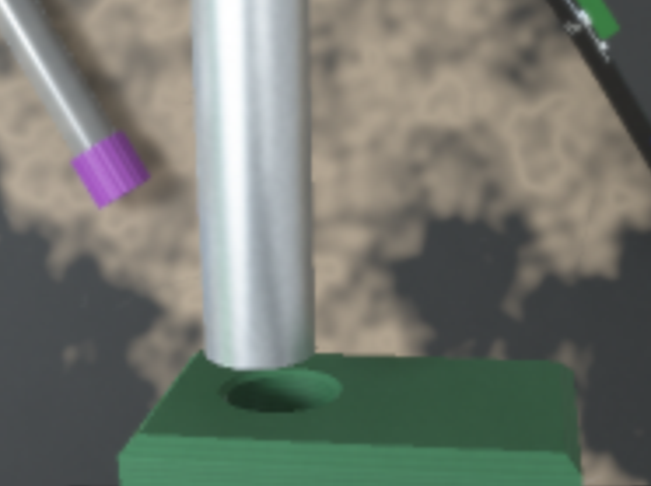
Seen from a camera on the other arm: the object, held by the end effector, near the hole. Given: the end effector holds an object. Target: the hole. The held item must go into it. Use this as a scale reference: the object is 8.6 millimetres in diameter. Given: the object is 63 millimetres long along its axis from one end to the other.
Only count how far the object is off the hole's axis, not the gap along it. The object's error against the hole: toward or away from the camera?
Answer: Toward

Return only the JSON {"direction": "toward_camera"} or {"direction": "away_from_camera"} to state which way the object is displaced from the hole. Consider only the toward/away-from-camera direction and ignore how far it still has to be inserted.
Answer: {"direction": "toward_camera"}

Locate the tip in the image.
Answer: [260, 350]

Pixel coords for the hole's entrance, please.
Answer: [280, 389]

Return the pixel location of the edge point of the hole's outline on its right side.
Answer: [335, 387]

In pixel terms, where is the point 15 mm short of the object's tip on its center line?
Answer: [253, 159]

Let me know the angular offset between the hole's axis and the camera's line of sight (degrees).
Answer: 69

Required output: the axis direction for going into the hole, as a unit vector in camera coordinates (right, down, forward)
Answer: [0.01, 0.94, 0.34]

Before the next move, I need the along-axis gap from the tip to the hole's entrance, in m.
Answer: 0.0044

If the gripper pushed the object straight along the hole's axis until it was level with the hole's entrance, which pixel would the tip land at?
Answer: [262, 402]

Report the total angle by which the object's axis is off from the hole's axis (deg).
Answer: 0
